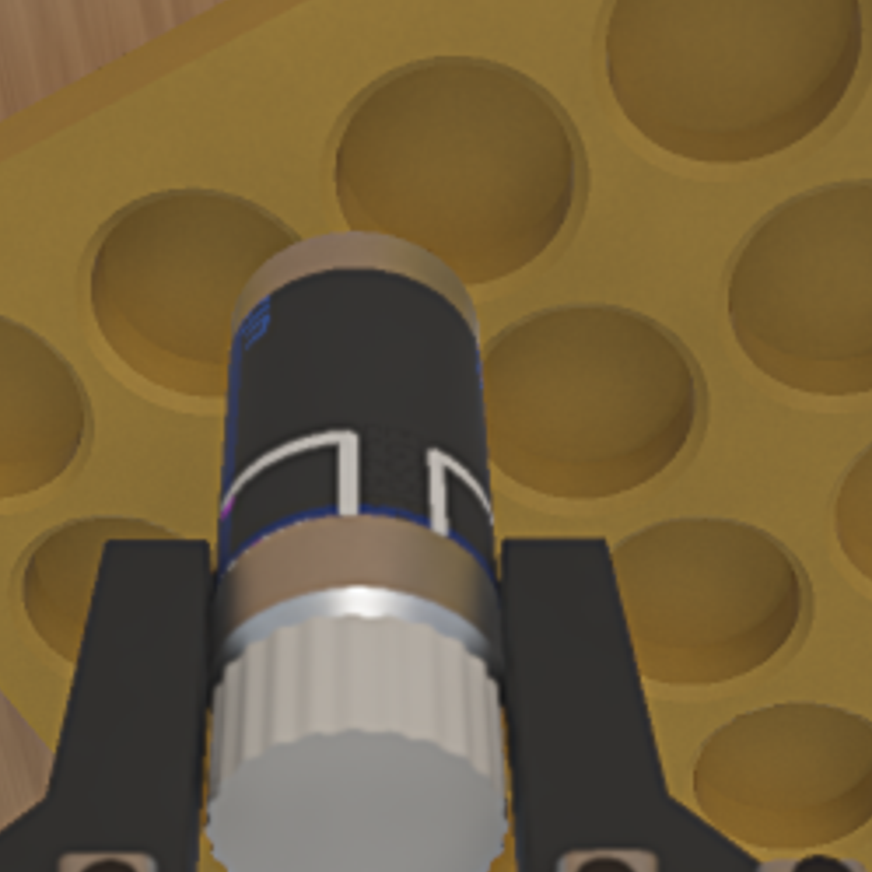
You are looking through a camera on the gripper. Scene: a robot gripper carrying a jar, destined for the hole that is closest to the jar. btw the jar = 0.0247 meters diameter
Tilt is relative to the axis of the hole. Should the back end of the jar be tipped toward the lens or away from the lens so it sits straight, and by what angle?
Toward the lens, 7.3°
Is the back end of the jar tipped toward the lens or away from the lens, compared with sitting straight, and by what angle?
Away from the lens, 7.3°
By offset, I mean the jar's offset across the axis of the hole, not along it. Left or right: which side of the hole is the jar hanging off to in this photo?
left
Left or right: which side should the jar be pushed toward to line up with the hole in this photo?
right
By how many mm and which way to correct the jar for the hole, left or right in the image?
8.8 mm right
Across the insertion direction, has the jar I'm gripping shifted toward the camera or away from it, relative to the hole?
It has shifted away from the camera.
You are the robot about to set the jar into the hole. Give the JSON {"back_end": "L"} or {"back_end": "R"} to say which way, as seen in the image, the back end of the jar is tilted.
{"back_end": "R"}
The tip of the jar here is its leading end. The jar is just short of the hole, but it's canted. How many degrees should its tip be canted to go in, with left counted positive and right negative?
-4.9°
